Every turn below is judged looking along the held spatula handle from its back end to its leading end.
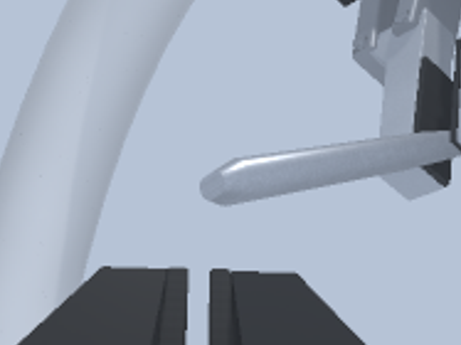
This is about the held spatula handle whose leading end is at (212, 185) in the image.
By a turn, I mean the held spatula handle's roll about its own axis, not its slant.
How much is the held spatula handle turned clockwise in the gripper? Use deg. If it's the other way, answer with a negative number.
+6
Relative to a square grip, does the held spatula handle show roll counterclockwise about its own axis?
No
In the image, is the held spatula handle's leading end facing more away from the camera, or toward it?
Toward
